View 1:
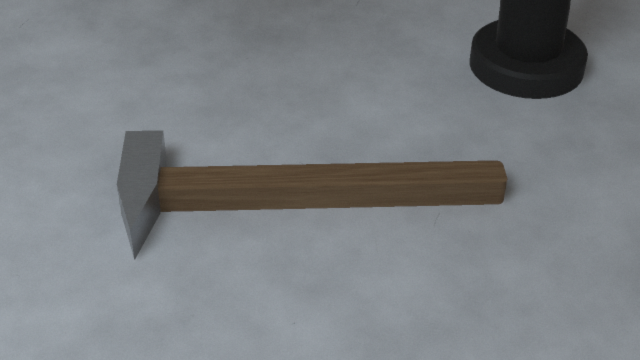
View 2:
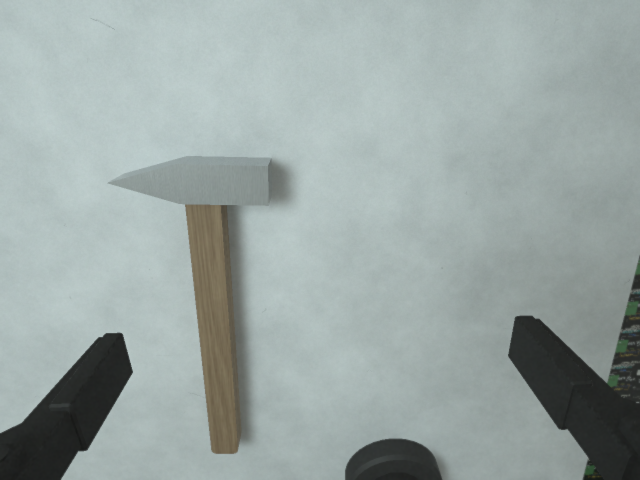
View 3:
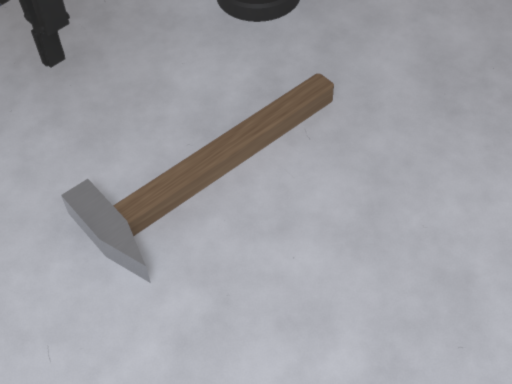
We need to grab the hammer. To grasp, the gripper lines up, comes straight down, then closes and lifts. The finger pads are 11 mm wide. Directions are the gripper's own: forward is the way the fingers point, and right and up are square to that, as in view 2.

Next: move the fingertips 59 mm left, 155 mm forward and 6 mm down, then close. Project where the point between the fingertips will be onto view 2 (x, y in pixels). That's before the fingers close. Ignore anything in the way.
(222, 204)

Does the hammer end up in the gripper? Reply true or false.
false

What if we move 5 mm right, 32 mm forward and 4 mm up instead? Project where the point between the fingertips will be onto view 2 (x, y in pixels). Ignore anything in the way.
(330, 277)

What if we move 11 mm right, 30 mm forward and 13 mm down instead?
(349, 321)

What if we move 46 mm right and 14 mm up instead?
(488, 295)

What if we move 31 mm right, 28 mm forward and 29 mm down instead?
(402, 357)

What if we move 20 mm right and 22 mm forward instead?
(377, 301)

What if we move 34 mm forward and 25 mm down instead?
(320, 343)

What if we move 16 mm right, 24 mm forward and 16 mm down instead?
(366, 338)

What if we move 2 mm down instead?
(320, 350)
